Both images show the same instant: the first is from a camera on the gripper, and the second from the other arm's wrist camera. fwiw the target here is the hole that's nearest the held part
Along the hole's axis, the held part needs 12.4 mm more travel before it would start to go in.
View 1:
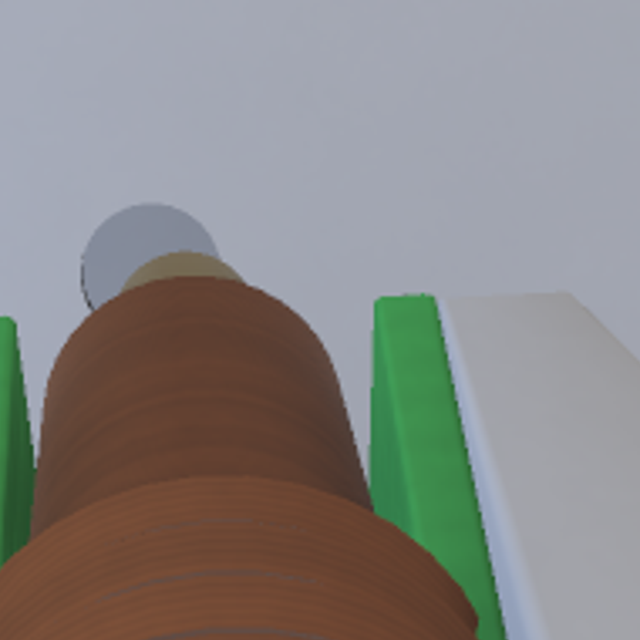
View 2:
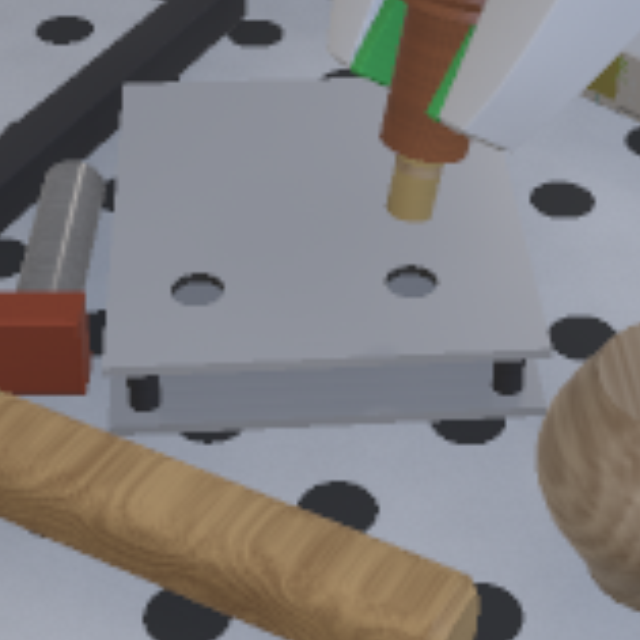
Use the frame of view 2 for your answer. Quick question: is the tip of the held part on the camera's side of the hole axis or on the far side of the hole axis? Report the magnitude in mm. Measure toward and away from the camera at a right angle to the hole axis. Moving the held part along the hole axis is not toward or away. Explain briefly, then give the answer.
Tip at (408, 212), hole at (411, 281)
Gap along the axis ≈ 12.4 mm
Pushed straight in, it lands at (406, 274)
Its miss has a component of 6.7 px away from the camera
Scale that way ≈ 3.77 px/mm
Offset = 6.7 / 3.77 = 1.8 mm
=> 1.8 mm to the far side
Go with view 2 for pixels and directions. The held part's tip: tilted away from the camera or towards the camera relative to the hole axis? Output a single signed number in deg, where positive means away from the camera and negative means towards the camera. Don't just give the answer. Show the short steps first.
If it were straight, the held part would be seen about 55° from end-on
It's seen about 66° from end-on
Its tail end leans 66 - 55 = 11° away from the camera, so its tip points towards the camera
=> -11
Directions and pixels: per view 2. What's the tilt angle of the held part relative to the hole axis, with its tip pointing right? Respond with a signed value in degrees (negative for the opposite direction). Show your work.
Tip at (408, 212)
30 mm back along its center line: (447, 35)
If it were straight, that would be at (413, 47)
The difference has a component of 34.1 px right
At about 6.68 px/mm, that's 34.1 / 6.68 = 5.1 mm
Its tail end leans asin(5.1 / 30) = 10° that way, so its tip points left
=> -10
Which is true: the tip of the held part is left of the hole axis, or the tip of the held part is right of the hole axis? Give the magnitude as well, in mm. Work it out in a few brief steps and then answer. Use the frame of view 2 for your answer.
Tip at (408, 212), hole at (411, 281)
Gap along the axis ≈ 12.4 mm
Pushed straight in, it lands at (406, 274)
Its miss has a component of 5.1 px left
Scale that way ≈ 6.18 px/mm
Offset = 5.1 / 6.18 = 0.8 mm
=> 0.8 mm left
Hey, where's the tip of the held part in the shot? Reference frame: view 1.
(184, 315)
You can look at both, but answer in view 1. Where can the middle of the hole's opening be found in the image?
(151, 274)
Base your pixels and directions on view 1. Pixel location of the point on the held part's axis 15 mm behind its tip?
(195, 447)
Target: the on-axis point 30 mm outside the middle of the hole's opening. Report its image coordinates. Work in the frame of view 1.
(145, 363)
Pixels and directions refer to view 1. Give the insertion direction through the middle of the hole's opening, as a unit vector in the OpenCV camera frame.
[0.00, 0.03, 1.00]
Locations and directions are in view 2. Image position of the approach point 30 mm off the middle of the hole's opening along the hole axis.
(416, 124)
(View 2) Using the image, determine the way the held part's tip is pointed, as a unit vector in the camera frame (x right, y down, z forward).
[-0.21, 0.89, 0.41]
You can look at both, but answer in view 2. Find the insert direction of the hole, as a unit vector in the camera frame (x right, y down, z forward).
[-0.04, 0.82, 0.58]
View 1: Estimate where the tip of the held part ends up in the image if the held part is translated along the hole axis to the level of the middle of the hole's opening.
(182, 283)
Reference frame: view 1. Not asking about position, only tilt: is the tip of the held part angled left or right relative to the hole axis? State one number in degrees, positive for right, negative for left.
-1
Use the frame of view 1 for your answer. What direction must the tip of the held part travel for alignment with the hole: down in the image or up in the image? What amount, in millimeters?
0.6 mm up
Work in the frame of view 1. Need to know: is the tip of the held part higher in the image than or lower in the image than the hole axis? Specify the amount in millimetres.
0.6 mm lower
